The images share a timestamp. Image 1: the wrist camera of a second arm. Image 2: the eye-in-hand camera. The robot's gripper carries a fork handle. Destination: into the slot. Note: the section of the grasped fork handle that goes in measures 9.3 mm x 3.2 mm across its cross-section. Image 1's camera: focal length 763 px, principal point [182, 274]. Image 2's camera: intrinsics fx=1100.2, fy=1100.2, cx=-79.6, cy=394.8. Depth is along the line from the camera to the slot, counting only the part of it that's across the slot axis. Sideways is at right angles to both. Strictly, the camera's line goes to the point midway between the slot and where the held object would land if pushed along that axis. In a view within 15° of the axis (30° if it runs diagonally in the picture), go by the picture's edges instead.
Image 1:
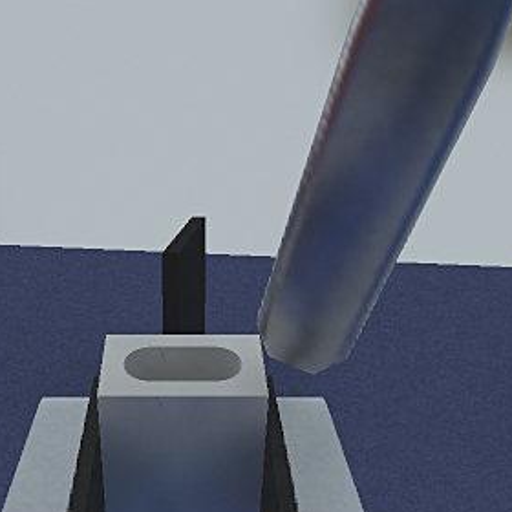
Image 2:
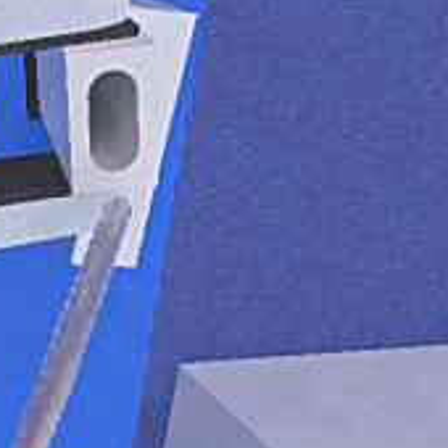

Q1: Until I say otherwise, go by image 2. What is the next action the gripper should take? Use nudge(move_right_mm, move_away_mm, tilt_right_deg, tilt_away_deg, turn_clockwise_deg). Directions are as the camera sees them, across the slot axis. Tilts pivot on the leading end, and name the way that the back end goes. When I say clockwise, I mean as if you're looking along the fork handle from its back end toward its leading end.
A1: nudge(4.8, -9.8, 21, 2, -22)
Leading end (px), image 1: [293, 358]
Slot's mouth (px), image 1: [182, 363]
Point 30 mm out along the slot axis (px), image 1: [182, 60]
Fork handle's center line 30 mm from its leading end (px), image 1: [391, 116]
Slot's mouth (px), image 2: [113, 122]
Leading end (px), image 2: [114, 216]
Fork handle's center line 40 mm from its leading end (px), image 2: [36, 429]
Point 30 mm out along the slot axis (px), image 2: [170, 218]
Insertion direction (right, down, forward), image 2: [-0.02, -0.50, 0.87]
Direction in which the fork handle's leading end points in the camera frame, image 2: [0.31, -0.60, 0.74]
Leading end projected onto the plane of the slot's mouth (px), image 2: [113, 213]
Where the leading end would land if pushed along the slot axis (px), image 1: [292, 365]
